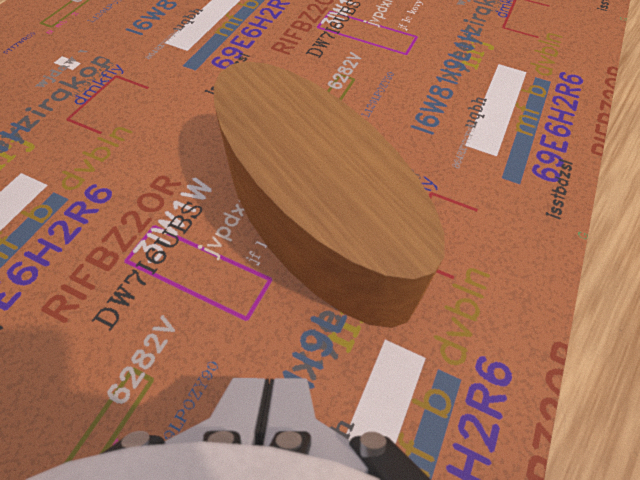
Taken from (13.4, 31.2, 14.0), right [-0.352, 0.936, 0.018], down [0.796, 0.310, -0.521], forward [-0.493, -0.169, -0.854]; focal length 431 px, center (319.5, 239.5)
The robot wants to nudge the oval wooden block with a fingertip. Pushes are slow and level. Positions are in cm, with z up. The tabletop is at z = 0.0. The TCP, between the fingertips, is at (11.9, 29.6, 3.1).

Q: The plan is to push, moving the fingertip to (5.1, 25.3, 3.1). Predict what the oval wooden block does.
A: It slides, and turns clockwise by about 15° (seen from above).

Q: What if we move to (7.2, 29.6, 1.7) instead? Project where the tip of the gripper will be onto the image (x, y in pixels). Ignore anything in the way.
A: (333, 269)

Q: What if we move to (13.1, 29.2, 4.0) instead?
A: (225, 444)
